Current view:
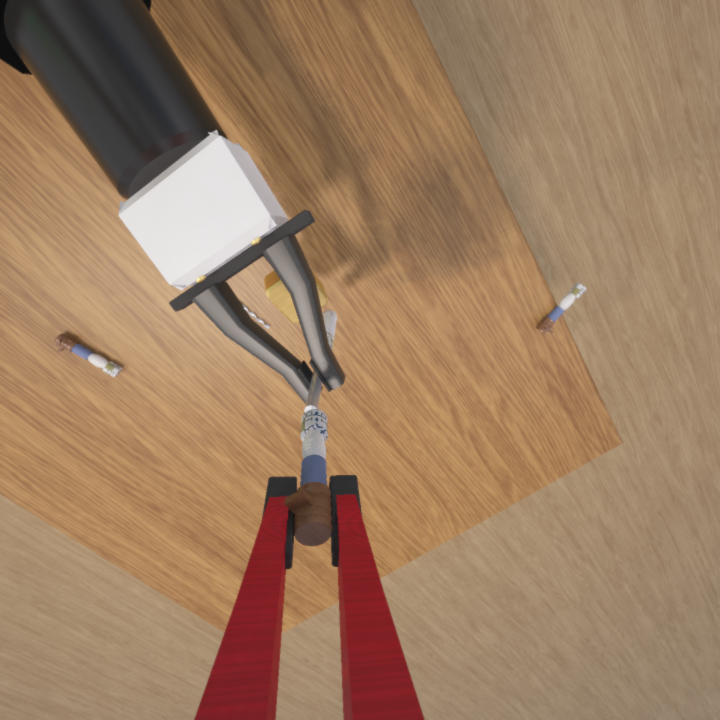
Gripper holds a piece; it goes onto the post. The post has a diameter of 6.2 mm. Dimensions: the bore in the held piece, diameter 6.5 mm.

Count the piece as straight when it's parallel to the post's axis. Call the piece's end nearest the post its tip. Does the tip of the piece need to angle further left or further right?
Further right
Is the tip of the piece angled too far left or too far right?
Too far left
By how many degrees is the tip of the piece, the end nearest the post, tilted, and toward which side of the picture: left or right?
5° to the left
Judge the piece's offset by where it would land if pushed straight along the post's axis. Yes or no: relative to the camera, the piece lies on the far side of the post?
No
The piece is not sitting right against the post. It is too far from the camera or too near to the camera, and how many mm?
Too near to the camera, by 2.9 mm.
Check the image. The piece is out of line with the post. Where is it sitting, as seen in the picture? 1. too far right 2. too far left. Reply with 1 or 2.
1
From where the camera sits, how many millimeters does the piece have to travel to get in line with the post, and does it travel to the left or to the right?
2.2 mm, to the left
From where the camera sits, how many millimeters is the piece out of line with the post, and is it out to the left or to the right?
2.2 mm, to the right
